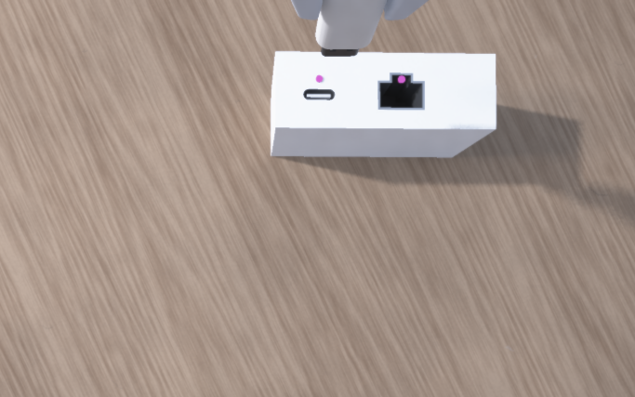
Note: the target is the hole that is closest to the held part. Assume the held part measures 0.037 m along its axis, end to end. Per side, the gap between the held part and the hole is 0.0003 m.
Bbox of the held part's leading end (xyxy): [320, 45, 357, 57]
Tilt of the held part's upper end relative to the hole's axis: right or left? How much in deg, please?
Left, 2 degrees
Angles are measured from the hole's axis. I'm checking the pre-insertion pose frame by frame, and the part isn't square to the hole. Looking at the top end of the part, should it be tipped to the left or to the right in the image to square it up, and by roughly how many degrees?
To the right, about 2°
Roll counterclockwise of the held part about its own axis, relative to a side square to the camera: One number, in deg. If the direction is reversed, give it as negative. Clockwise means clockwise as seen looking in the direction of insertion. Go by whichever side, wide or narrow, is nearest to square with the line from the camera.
16
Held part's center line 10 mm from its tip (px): (345, 28)
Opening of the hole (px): (319, 94)
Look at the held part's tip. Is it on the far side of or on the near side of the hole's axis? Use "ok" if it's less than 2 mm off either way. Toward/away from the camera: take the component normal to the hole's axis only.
ok
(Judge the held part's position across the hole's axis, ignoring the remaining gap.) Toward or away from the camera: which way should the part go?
Away from the camera
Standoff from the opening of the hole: 28 mm
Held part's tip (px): (339, 51)
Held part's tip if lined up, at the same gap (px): (336, 46)
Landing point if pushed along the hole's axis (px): (321, 98)
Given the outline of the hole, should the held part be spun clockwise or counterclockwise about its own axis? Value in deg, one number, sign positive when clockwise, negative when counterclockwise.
0
